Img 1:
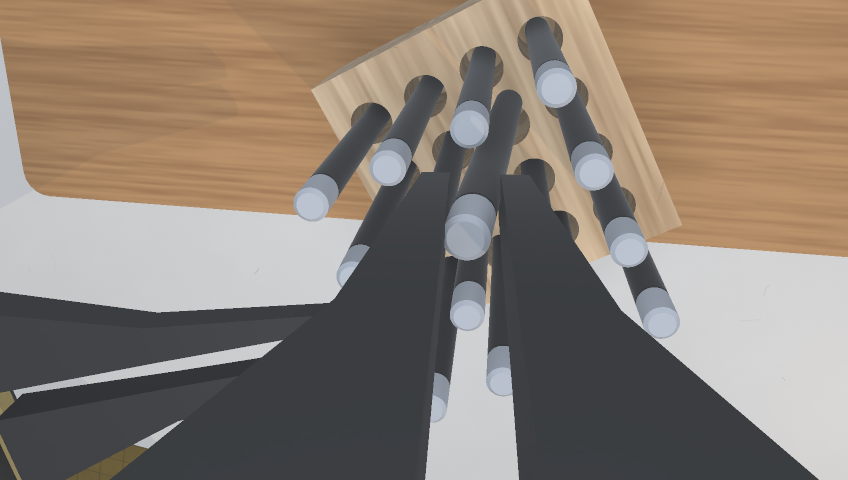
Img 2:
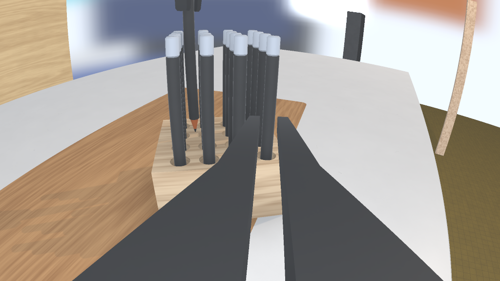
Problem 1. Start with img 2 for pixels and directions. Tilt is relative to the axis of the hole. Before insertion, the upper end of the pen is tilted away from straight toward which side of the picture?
Left

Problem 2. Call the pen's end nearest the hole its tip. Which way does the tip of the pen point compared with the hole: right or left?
Right

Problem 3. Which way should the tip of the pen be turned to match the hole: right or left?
Left

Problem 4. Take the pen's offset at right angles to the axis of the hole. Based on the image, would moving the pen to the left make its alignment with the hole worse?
Yes

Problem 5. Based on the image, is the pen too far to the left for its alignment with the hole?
Yes

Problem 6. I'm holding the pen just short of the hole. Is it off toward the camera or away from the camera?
It's off away from the camera.

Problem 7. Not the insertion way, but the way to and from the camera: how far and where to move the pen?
4.9 mm closer to the camera

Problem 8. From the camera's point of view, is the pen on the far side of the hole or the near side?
The far side

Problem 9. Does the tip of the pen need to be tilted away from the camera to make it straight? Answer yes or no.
no

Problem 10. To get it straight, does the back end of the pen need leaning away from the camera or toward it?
Away from the camera
